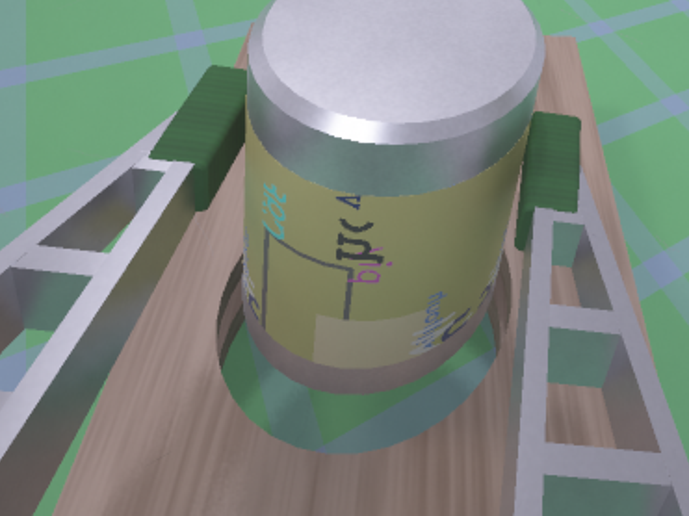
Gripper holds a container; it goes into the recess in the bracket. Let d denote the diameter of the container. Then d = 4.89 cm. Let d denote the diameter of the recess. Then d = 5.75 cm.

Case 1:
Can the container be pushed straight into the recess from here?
Yes. It's lined up and straight, so slide it straight in.
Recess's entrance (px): x=374, y=289
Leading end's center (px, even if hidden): x=376, y=268
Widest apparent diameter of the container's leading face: 240 px
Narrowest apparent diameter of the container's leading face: 201 px
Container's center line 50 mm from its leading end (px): x=400, y=76
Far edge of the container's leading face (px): x=387, y=177
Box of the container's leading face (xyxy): [254, 178, 485, 389]
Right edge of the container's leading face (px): x=486, y=266
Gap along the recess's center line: 5.8 mm
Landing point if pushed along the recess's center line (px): x=374, y=287
